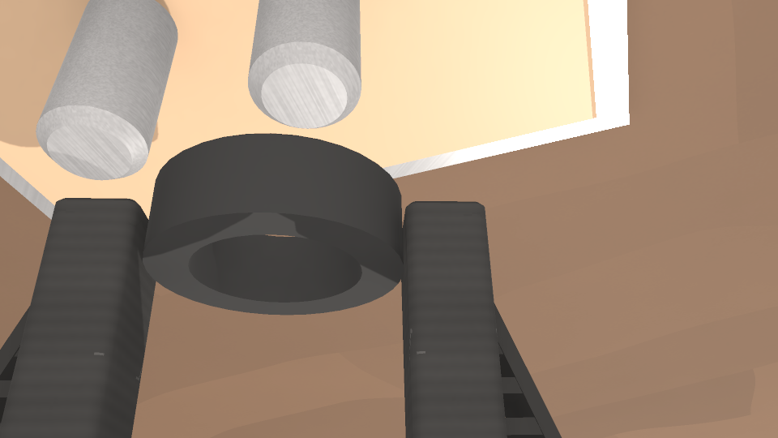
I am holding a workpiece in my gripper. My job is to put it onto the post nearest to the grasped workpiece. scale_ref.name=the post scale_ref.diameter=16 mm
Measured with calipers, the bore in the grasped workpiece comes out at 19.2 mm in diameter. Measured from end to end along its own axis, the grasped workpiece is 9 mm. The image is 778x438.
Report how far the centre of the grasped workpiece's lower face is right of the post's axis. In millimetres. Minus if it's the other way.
-2.0

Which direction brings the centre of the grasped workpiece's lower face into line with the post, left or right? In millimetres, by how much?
right, 2.0 mm

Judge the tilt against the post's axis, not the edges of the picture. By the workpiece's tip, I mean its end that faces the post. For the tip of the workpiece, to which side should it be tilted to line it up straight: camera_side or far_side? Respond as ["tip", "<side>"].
["tip", "far_side"]

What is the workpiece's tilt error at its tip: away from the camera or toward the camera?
The tip is off by 10° toward the camera.

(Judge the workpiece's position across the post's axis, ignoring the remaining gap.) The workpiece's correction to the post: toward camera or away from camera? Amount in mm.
Away from camera, 1.6 mm.

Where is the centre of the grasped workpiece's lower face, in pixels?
(281, 201)

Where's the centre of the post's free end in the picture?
(304, 97)

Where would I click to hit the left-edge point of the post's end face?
(261, 93)

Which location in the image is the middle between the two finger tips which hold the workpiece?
(278, 222)

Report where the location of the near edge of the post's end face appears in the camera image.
(307, 63)

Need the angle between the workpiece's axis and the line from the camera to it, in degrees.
61°

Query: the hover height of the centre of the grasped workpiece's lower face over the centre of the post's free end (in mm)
20.3 mm

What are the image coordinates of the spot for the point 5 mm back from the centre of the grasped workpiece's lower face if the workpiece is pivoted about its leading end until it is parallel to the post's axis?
(278, 235)

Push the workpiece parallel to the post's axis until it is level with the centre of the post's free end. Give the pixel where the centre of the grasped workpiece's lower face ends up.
(290, 87)
